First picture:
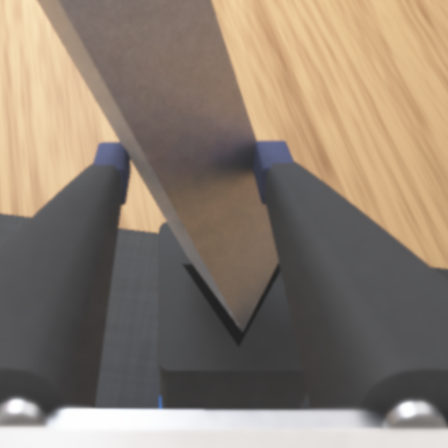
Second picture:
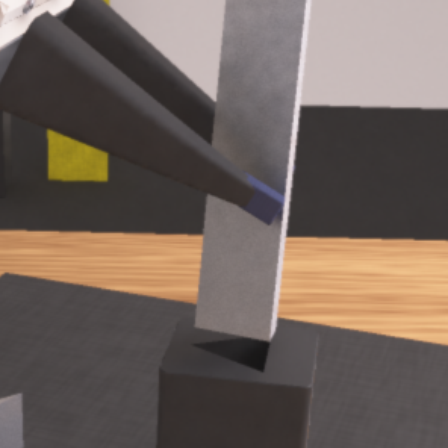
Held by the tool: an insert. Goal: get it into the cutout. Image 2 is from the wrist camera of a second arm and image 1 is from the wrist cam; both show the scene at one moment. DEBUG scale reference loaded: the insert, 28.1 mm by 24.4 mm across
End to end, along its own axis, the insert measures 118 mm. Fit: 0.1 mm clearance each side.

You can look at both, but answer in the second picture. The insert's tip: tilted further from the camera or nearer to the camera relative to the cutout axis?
nearer

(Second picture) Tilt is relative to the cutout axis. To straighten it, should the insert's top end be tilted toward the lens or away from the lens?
Toward the lens, 17 degrees.

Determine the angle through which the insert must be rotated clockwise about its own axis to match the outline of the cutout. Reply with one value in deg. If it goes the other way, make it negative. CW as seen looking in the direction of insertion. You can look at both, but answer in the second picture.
0

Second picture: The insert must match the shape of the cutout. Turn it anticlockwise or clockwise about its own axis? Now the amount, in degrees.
0°

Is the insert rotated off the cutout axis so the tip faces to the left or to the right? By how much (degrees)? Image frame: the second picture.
left, 2°

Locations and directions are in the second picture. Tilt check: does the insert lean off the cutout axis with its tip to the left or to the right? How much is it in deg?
left, 2°

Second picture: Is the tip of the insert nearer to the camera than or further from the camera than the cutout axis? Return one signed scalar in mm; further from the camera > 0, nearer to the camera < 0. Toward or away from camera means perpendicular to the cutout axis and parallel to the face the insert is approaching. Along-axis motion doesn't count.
-1

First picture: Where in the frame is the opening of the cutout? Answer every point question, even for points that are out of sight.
(234, 290)

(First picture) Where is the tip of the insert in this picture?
(238, 275)

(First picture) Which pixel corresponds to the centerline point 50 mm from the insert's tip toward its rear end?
(184, 161)

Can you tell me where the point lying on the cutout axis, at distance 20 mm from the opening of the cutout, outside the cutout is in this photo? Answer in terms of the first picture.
(240, 252)

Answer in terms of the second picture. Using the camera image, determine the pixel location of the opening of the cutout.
(241, 349)

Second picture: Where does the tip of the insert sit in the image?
(246, 332)

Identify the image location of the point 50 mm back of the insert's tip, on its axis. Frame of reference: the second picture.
(263, 168)

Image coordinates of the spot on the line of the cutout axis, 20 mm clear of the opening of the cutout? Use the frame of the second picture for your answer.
(246, 290)

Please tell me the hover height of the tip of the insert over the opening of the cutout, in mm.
6 mm

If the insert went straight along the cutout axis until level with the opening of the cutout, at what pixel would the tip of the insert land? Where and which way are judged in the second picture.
(245, 351)

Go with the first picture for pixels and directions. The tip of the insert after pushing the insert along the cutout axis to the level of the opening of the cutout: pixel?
(237, 286)
